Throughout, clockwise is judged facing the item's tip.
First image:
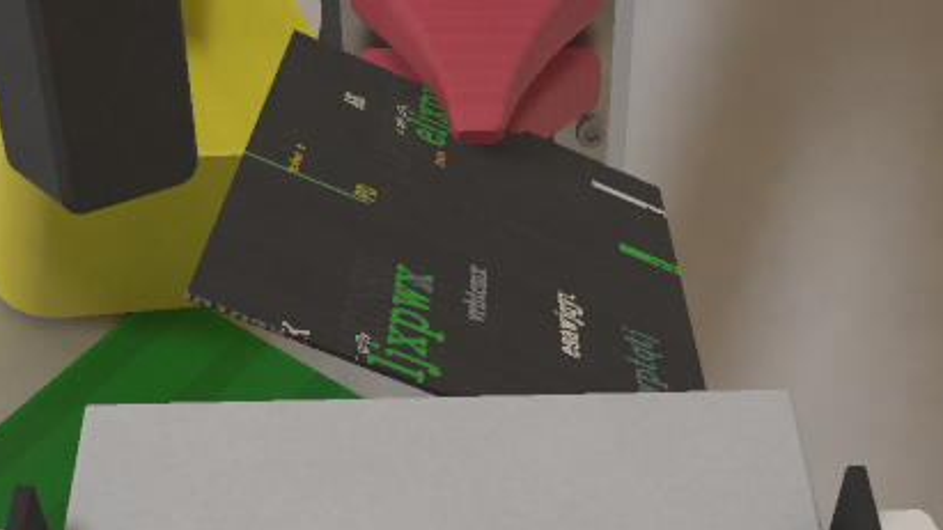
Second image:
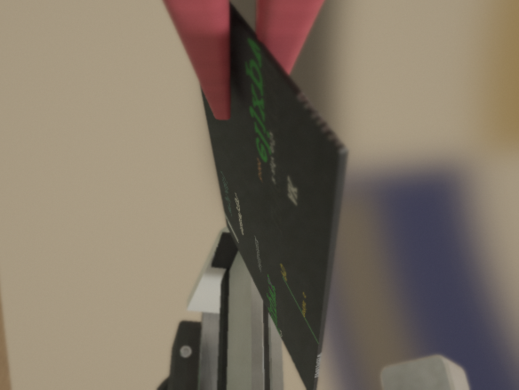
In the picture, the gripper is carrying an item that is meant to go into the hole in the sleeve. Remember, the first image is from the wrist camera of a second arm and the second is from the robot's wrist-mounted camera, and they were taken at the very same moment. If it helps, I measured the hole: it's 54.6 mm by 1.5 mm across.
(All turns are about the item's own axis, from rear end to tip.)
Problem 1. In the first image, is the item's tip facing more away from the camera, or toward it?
toward
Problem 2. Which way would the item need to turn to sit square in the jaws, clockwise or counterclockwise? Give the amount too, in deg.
counterclockwise, 23°
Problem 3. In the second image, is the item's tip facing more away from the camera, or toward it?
away
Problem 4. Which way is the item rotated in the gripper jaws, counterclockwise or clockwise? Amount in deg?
clockwise, 23°
